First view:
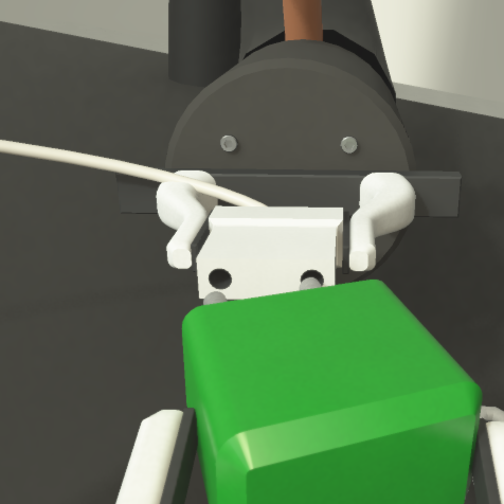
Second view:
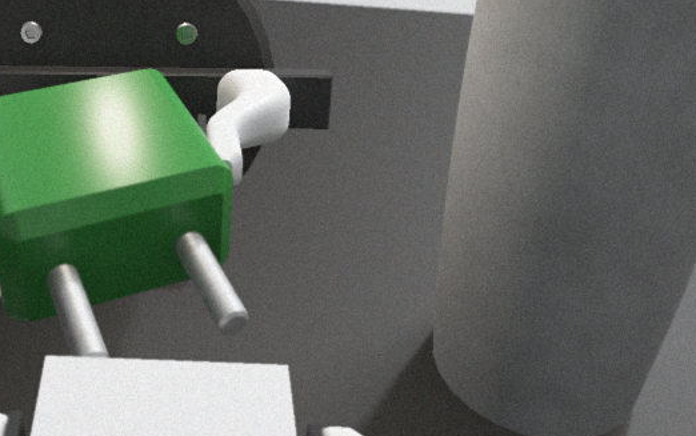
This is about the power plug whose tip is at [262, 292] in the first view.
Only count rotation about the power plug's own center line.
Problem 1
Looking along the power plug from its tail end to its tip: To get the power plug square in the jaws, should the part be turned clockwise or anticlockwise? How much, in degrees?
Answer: 0°

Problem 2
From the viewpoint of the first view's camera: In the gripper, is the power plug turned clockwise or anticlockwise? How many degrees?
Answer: 0°

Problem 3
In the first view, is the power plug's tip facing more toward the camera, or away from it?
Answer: Away
